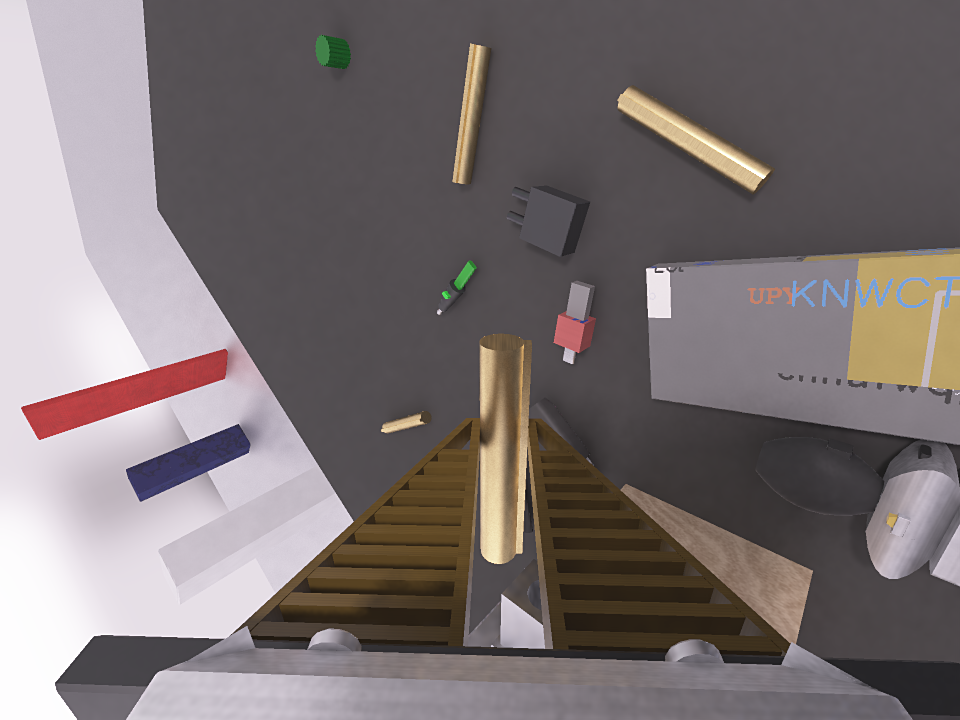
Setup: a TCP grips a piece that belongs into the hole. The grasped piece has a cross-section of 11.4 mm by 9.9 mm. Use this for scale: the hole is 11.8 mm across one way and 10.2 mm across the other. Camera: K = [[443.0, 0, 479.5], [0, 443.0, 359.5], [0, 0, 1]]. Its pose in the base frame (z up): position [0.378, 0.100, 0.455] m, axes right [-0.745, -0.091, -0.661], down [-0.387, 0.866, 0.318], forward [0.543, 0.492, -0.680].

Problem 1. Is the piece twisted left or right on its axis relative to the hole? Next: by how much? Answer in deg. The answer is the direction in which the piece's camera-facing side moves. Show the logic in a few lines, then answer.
Across its tip, its midline runs from (477, 548) to (519, 549)
Matched to the hole, that would run from (482, 538) to (514, 560)
So it's rolled about 39° right
=> Right, 39°
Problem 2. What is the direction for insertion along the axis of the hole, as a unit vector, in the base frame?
[-0.13, 0.99, 0.00]
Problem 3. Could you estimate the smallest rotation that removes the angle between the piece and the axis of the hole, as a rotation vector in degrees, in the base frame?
[0, 0, 0]
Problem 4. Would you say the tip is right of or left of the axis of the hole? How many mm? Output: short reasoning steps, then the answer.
Tip at (498, 549), hole at (545, 594)
Gap along the axis ≈ 15.6 mm
Pushed straight in, it lands at (497, 587)
Its miss has a component of 47.9 px left
Scale that way ≈ 3.48 px/mm
Offset = 47.9 / 3.48 = 13.8 mm
=> Left, 13.8 mm
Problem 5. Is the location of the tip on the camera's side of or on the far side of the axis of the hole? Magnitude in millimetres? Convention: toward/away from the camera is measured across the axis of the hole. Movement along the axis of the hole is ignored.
Far side, 0.5 mm
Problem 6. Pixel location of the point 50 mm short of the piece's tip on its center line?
(501, 390)
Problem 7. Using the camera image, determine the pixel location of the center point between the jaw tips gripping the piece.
(503, 426)
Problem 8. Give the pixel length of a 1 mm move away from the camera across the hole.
3.1
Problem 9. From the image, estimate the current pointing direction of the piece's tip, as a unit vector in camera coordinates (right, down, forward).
[0.01, 0.91, 0.42]
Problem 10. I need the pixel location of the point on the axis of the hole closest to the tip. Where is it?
(548, 555)
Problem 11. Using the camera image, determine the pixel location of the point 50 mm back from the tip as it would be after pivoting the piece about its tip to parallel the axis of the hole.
(501, 390)
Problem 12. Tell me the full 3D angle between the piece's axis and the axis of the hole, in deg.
0°
